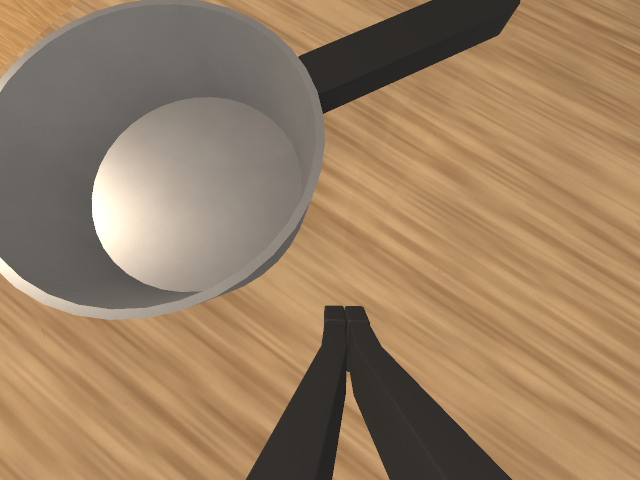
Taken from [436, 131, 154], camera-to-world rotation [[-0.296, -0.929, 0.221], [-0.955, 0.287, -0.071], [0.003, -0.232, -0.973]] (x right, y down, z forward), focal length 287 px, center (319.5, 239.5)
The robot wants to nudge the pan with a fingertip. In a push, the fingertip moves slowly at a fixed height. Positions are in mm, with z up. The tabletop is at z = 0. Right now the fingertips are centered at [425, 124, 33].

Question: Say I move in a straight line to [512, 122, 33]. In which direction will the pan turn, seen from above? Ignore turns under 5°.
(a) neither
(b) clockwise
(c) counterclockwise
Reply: c

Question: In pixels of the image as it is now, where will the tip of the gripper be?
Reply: [288, 143]

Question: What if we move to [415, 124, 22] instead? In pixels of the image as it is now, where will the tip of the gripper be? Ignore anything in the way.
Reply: [348, 350]

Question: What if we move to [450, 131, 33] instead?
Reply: [308, 275]

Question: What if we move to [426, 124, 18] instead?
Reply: [339, 324]

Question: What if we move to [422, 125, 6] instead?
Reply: [338, 332]

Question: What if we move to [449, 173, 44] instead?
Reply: [199, 307]
